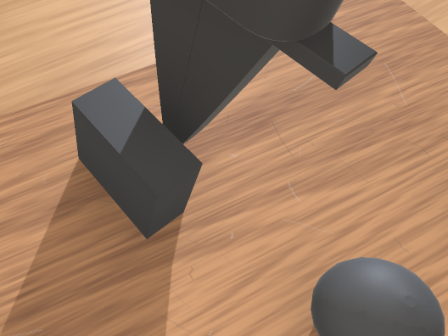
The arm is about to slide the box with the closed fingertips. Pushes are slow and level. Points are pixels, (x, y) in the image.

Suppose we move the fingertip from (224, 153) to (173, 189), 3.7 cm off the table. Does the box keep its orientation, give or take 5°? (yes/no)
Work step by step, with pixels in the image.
In the image, it goes mostly left.
The center of mass is at (131, 160). Projected to the push's height, it's at (132, 145).
The push's line passes below the center of mass.
Pushing left, below the center of mass, turns it clockwise.
Answer: no
